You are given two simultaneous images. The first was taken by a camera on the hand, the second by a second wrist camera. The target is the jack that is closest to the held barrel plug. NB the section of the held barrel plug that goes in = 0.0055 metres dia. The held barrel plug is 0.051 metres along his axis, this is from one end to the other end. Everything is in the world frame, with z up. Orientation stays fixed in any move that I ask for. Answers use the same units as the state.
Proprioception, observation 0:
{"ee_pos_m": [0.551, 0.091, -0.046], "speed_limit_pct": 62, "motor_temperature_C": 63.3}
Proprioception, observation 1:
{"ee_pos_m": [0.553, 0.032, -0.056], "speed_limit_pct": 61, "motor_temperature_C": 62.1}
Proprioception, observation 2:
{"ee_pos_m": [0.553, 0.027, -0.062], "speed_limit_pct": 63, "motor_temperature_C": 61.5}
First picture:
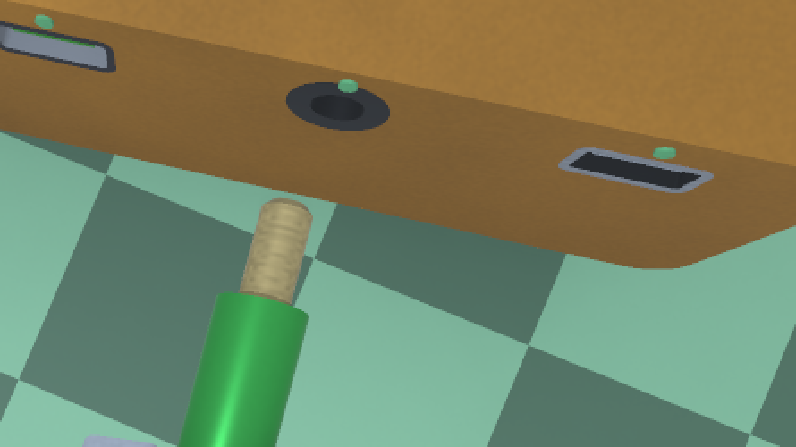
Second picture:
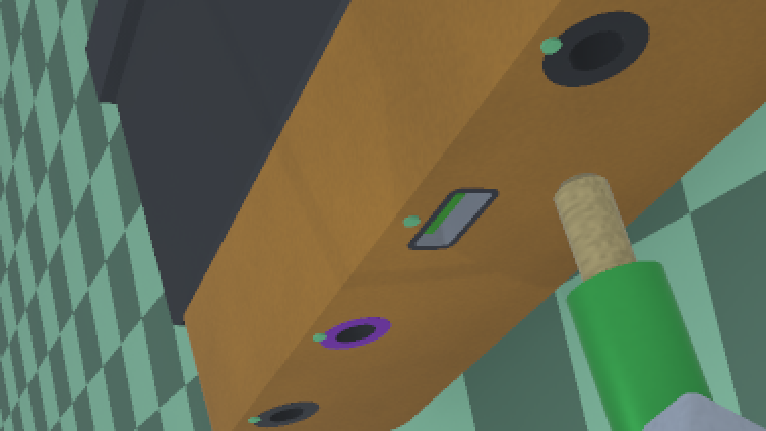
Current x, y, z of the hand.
[0.553, 0.027, -0.062]
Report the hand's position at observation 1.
[0.553, 0.032, -0.056]
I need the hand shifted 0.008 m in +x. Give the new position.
[0.561, 0.027, -0.062]
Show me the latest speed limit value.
63%
